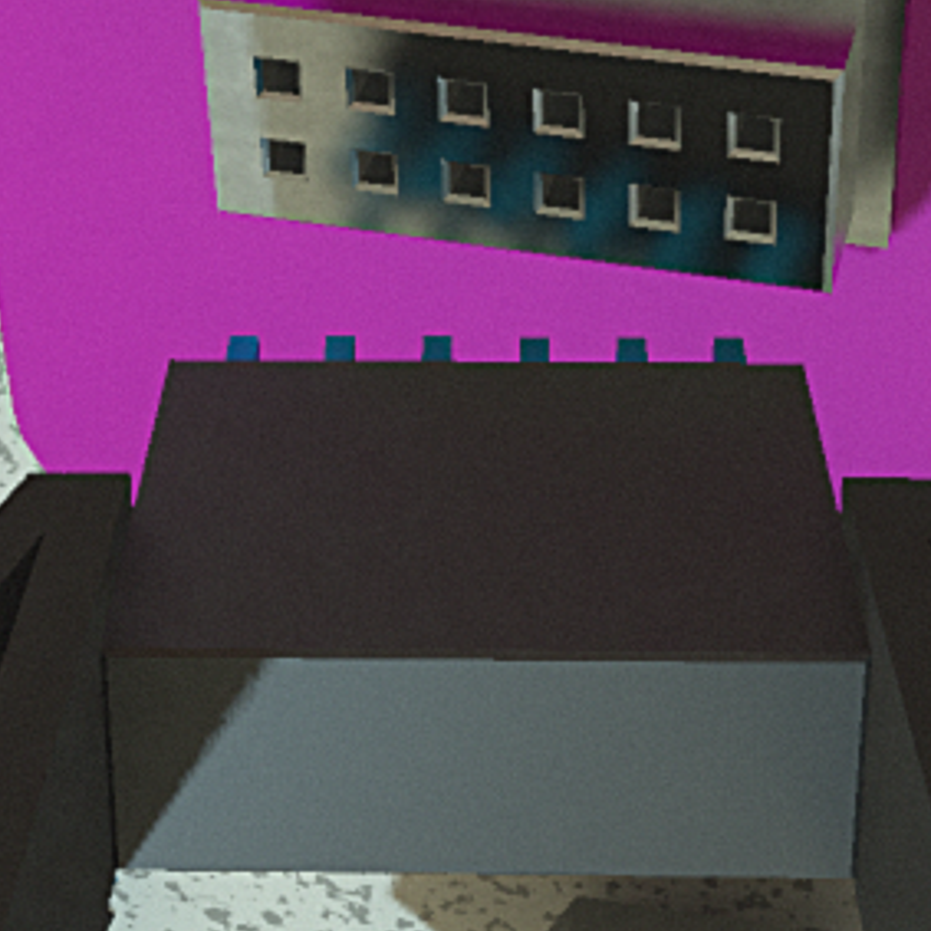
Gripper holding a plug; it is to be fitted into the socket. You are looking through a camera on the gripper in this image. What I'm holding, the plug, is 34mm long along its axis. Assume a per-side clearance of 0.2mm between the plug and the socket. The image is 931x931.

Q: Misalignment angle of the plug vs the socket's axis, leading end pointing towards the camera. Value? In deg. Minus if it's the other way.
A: -15

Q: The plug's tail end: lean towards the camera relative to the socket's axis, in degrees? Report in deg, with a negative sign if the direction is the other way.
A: 15

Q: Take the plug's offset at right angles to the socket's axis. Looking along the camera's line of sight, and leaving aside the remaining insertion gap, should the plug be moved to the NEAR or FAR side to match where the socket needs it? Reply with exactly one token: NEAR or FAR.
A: NEAR

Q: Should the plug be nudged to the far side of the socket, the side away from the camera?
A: No

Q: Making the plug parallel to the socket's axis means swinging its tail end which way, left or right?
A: left

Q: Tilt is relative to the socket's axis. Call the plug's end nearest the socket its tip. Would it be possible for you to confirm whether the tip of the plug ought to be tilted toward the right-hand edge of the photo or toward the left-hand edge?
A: It ought to be tilted toward the right-hand edge.
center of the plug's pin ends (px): [485, 392]
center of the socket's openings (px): [511, 149]
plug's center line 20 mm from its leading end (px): [484, 593]
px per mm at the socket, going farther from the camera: 15.5
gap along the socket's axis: 6 mm
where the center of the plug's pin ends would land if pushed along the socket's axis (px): [511, 331]
